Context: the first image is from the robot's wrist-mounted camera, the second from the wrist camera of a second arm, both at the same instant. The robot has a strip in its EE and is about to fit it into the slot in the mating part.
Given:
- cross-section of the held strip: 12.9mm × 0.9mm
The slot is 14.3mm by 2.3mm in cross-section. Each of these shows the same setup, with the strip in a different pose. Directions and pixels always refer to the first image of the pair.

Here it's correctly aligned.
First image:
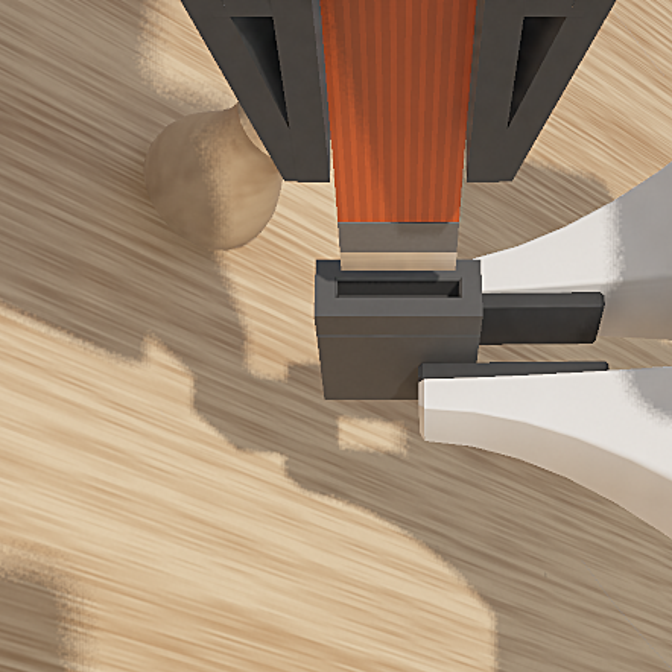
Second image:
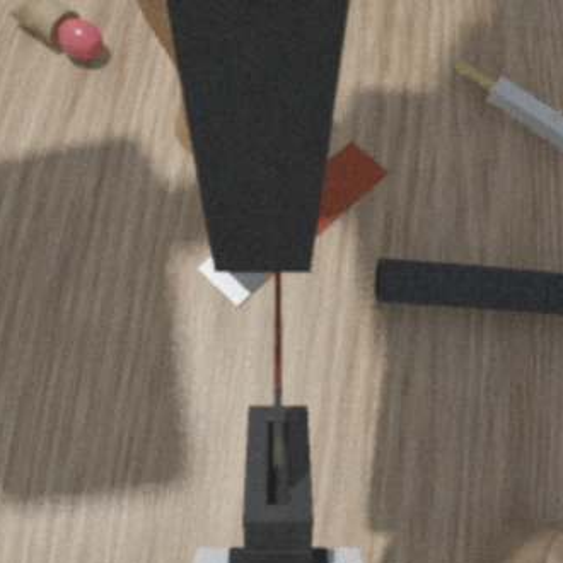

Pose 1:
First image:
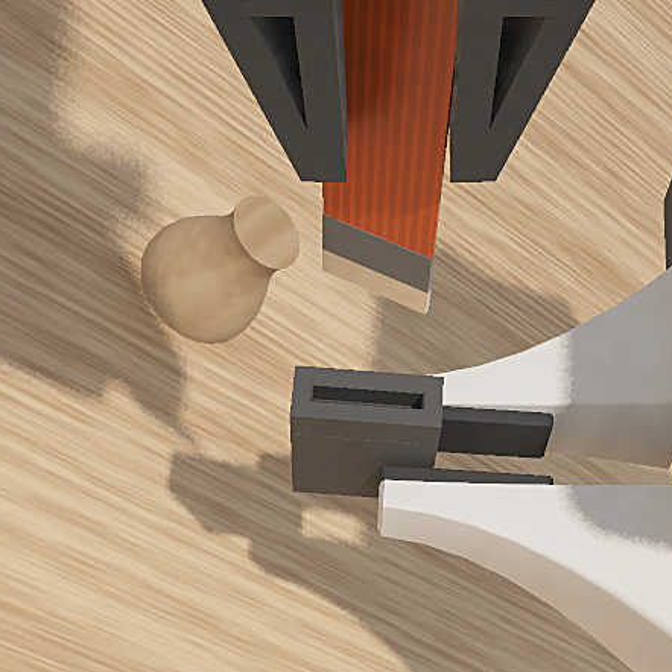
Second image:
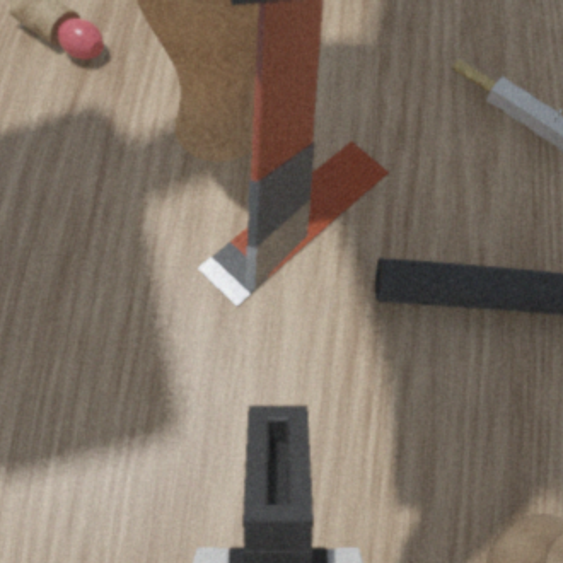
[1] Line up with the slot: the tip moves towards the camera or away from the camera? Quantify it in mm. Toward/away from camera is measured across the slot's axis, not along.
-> towards, 0.1 mm
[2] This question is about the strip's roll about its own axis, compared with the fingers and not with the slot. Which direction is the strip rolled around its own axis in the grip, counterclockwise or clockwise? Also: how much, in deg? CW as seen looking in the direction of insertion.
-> clockwise, 25.9°
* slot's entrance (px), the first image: (367, 396)
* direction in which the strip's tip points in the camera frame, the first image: [-0.05, 0.49, 0.87]
